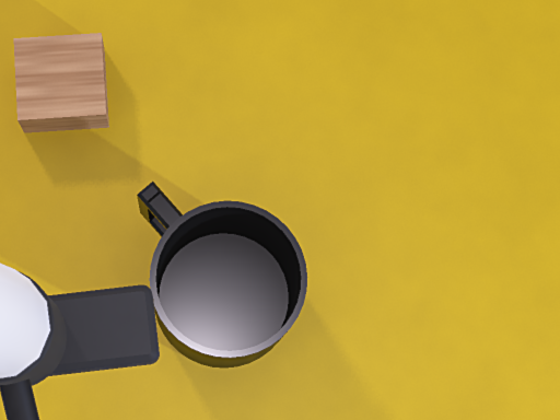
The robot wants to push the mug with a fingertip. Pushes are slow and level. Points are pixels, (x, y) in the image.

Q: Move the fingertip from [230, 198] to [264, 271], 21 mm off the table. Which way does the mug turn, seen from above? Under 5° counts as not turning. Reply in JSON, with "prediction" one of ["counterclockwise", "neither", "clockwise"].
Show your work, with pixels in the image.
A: In the image, it goes mostly down.
The center of mass is at [218, 282].
The push's line passes right of the center of mass.
Pushing down, right of the center of mass, turns it clockwise.
Answer: {"prediction": "clockwise"}
